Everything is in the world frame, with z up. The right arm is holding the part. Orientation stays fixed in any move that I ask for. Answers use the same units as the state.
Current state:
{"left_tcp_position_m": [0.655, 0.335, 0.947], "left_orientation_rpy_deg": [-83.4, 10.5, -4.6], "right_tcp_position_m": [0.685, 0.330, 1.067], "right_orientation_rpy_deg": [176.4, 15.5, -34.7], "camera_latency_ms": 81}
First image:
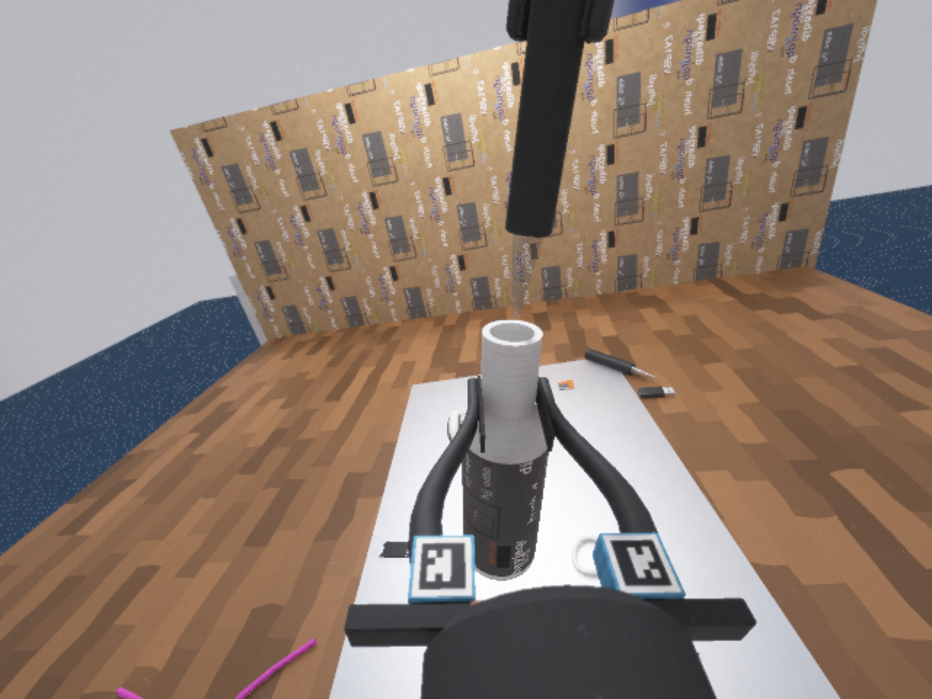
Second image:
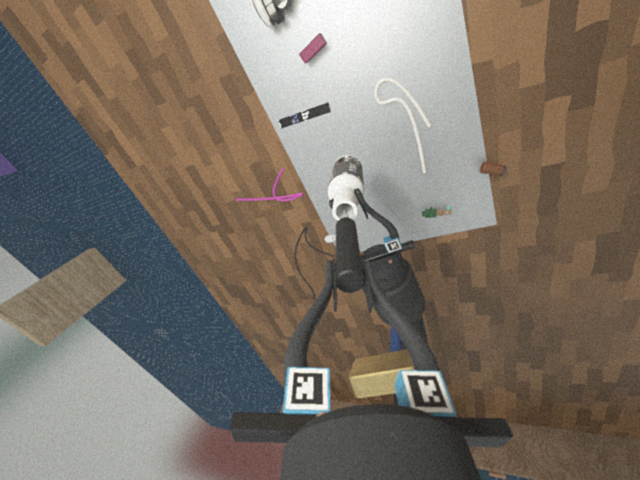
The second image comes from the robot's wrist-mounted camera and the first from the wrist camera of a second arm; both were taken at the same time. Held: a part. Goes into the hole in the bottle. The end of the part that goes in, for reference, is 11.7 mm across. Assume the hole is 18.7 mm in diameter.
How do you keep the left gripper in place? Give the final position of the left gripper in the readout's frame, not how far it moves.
[0.655, 0.335, 0.947]
